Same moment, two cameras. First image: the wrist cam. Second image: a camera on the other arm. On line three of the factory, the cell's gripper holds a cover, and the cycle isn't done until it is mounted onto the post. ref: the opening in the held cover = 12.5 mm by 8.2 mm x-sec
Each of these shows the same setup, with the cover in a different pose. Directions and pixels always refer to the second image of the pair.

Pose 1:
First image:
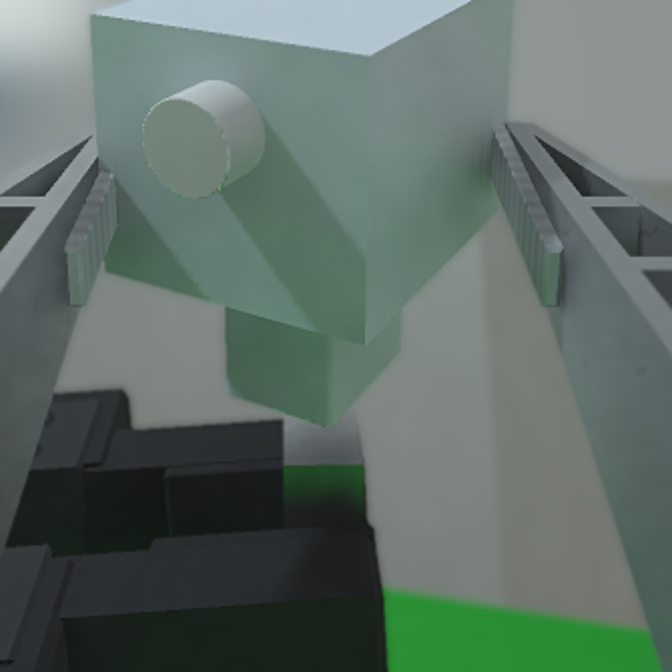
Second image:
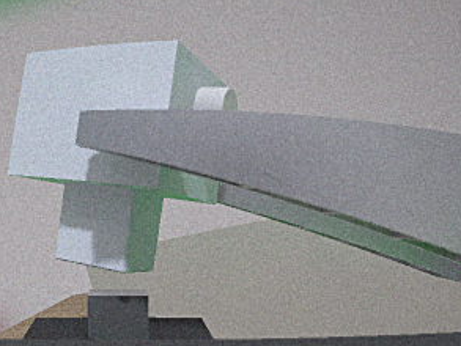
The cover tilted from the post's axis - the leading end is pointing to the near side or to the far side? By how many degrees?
0°
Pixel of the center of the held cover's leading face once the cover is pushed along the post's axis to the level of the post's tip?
[104, 292]
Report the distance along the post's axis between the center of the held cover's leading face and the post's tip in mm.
5.7 mm

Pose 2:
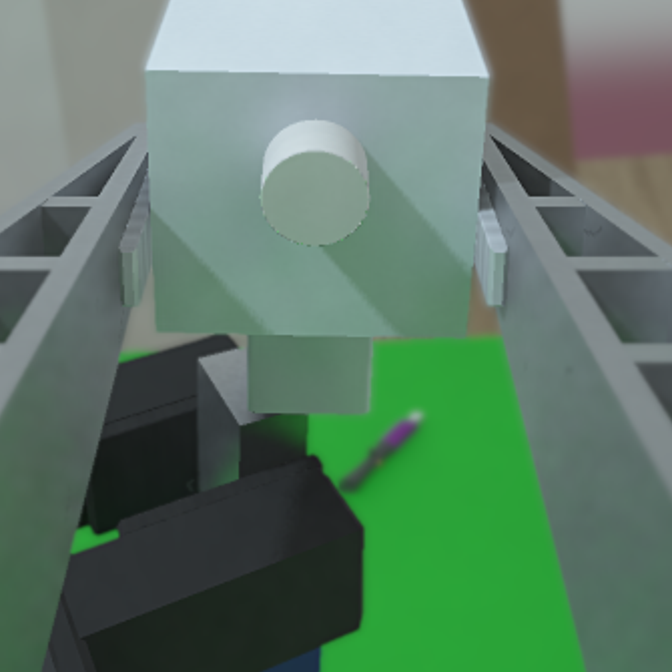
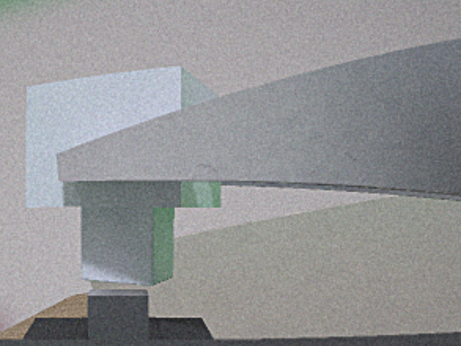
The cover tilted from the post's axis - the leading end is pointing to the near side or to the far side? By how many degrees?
1° to the far side
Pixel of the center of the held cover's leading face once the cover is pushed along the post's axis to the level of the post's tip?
[128, 288]
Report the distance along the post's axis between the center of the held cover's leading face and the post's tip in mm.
2.1 mm

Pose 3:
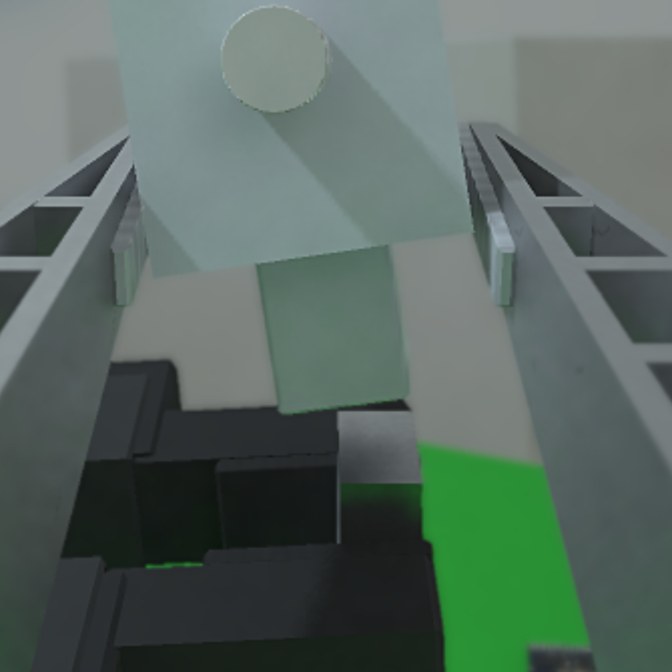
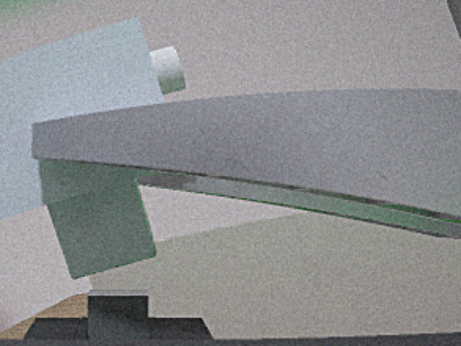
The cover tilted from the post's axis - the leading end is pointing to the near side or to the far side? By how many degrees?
9° to the far side
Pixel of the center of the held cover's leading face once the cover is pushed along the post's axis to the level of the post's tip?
[115, 294]
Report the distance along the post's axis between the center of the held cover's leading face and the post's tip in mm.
7.0 mm

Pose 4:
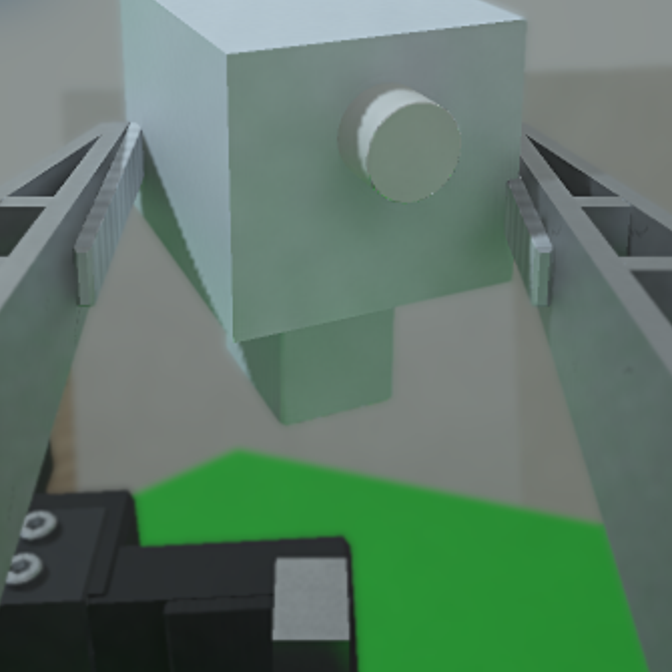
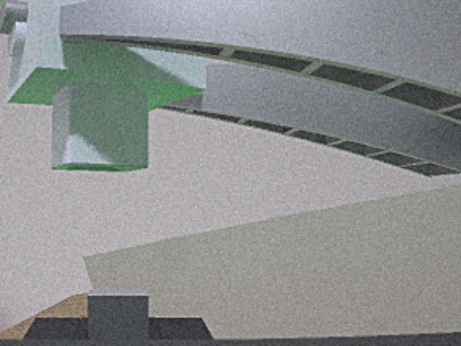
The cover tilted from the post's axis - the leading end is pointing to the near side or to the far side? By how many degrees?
0°
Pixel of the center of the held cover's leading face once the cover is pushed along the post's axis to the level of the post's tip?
[99, 292]
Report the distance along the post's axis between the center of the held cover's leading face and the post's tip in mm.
25.4 mm
